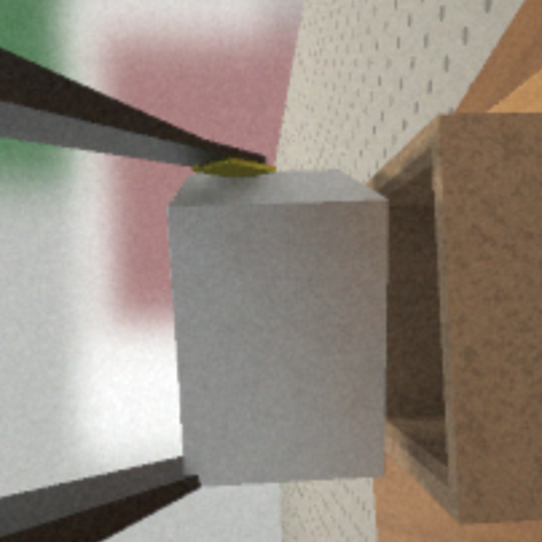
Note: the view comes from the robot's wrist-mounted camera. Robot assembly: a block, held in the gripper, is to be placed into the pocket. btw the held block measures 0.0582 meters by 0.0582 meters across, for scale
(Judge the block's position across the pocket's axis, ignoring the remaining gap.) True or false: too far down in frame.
False

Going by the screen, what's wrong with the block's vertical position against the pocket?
It's high
